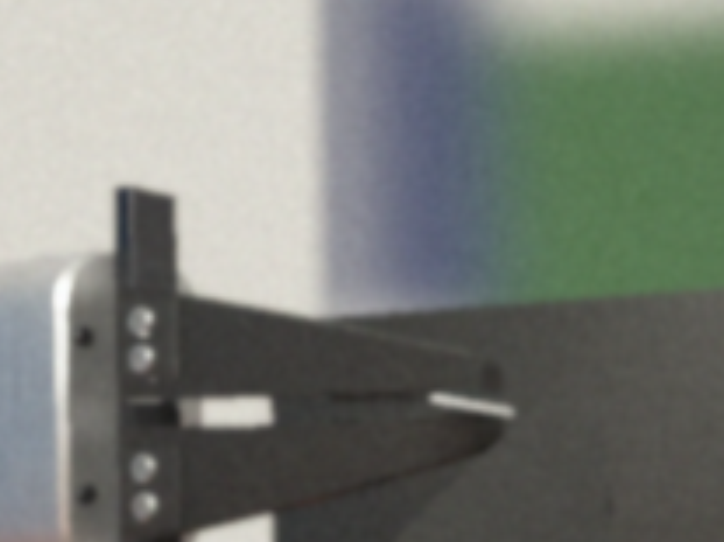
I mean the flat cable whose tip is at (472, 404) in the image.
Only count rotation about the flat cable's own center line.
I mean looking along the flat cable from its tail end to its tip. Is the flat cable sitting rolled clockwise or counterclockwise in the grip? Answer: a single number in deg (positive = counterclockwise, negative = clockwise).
12.1
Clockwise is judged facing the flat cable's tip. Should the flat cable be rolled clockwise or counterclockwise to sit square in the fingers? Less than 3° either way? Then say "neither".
Counterclockwise
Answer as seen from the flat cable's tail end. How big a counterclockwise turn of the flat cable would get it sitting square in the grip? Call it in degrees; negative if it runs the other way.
-12.1
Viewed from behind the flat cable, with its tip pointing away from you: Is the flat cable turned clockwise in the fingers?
No
